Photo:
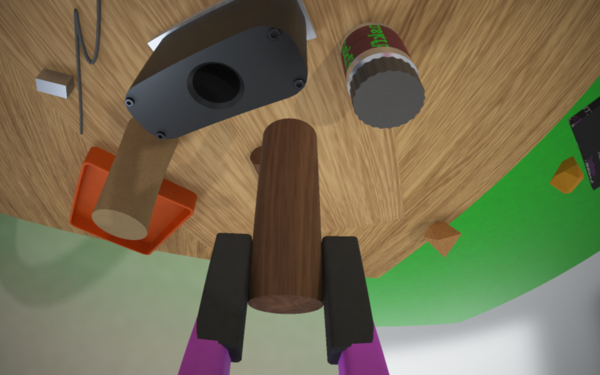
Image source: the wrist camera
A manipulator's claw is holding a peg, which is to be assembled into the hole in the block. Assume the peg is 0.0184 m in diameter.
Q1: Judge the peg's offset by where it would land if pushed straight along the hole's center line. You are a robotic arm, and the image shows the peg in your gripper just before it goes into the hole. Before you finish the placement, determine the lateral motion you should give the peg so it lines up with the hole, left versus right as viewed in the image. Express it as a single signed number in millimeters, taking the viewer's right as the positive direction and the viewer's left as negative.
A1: -31 mm
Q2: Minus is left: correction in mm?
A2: -31 mm
